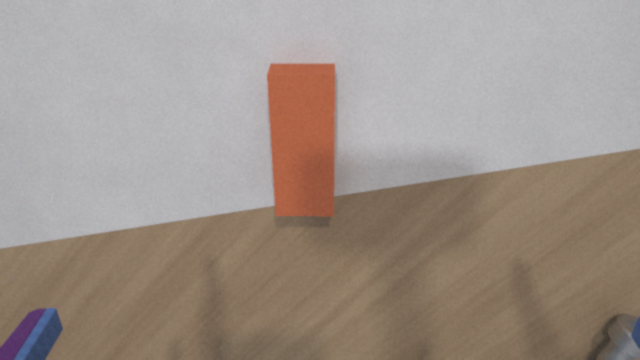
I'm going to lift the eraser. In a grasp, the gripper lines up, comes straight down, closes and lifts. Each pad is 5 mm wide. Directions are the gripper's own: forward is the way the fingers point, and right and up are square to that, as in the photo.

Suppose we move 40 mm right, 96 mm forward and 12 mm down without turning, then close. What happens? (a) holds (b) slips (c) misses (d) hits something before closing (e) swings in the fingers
d

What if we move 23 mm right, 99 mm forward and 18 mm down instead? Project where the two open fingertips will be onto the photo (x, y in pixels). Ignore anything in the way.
[256, 156] and [549, 158]

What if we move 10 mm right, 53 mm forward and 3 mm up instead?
[182, 165] and [577, 167]
